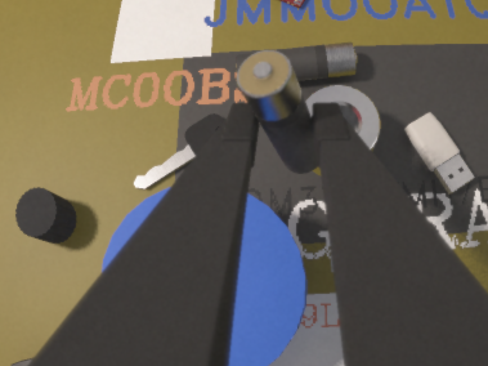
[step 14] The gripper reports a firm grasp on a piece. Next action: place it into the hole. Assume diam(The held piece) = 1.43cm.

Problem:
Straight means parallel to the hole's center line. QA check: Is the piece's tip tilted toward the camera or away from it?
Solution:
The tip is tilted 5° toward the camera.

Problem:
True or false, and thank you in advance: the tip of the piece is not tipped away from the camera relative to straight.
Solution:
True

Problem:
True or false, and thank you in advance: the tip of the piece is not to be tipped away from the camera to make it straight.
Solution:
False

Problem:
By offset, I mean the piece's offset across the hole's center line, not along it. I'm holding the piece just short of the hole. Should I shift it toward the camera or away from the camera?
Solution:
I should shift it away from the camera.

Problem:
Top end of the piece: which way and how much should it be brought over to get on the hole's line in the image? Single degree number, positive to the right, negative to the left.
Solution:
11°

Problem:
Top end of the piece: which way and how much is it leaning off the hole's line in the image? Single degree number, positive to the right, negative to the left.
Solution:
-11°

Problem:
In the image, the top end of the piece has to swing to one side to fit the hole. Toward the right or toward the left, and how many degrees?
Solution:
Toward the right, 11°

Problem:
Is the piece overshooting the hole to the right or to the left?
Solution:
left
